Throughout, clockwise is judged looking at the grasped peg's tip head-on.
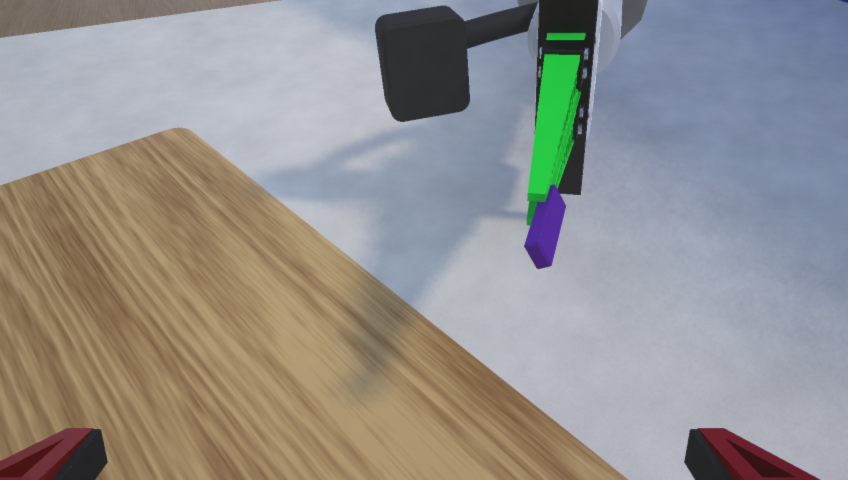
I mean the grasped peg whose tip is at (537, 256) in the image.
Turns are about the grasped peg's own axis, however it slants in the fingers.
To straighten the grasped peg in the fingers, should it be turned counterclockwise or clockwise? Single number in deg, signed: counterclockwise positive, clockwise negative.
-27
